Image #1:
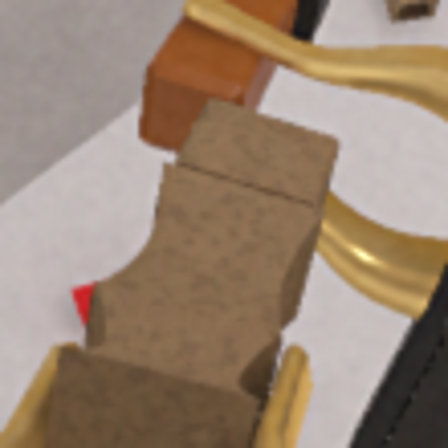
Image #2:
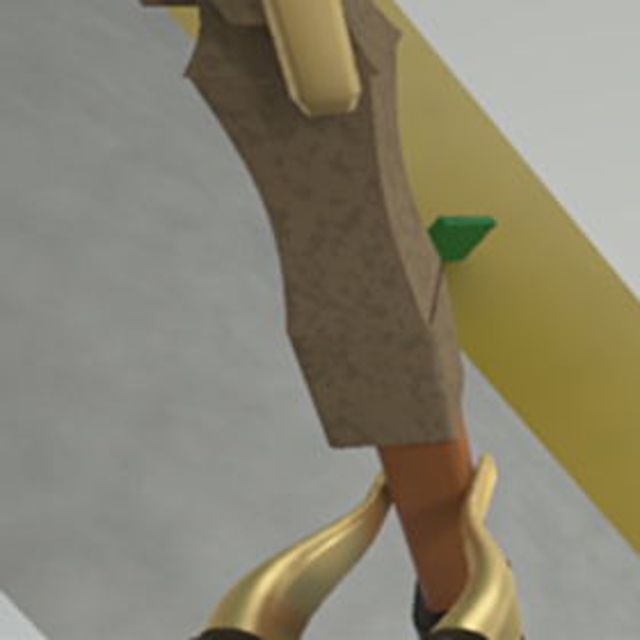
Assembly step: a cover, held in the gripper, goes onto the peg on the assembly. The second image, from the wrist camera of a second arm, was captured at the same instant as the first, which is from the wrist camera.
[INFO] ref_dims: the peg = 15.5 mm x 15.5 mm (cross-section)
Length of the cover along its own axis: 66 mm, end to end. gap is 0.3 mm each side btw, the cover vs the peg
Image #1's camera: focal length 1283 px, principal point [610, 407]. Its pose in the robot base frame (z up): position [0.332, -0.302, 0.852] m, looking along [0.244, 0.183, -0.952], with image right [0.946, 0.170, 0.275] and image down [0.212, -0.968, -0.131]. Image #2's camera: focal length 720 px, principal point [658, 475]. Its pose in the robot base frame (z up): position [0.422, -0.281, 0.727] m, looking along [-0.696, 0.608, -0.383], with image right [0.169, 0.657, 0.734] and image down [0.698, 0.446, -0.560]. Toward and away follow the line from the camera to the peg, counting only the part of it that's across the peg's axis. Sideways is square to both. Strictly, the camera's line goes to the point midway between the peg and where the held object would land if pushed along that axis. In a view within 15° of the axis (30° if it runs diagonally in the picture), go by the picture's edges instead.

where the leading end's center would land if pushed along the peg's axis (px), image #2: [415, 461]
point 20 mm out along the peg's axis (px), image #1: [154, 178]
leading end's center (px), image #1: [262, 174]
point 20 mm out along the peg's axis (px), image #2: [393, 323]
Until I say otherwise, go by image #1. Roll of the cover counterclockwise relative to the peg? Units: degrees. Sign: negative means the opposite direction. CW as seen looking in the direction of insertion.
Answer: -1
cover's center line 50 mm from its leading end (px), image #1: [182, 361]
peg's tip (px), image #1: [187, 120]
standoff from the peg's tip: 12 mm
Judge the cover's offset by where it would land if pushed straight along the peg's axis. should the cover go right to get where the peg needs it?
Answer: no
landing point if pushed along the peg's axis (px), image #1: [277, 140]
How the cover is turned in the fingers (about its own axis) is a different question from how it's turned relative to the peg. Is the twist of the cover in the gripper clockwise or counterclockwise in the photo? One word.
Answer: clockwise
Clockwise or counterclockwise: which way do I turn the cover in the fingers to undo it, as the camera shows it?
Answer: counterclockwise
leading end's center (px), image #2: [401, 408]
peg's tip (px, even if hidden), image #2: [417, 414]
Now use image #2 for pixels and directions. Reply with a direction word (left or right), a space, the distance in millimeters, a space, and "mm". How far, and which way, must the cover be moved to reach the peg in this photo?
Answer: right 2 mm
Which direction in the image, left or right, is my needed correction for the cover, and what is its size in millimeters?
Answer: Right, 2 mm
